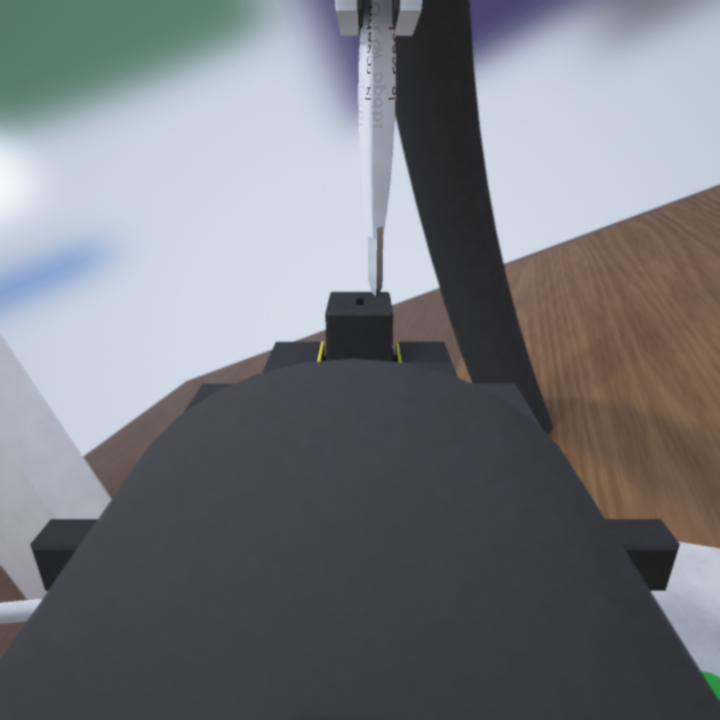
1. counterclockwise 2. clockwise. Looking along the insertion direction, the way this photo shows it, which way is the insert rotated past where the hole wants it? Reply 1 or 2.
1

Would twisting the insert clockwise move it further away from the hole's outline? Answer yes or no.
No

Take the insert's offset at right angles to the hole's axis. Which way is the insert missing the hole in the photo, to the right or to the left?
It's missing it to the right.

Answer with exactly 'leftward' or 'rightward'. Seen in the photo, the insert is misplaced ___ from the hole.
rightward

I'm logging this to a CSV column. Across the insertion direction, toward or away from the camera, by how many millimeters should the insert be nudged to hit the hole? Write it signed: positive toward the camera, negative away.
5.9

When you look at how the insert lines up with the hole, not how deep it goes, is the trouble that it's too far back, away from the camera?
Yes

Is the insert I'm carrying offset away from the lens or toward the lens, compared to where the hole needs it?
It's offset away from the lens.

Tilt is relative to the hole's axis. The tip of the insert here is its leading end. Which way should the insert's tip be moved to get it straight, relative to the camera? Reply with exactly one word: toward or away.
toward

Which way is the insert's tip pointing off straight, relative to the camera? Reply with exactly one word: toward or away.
away
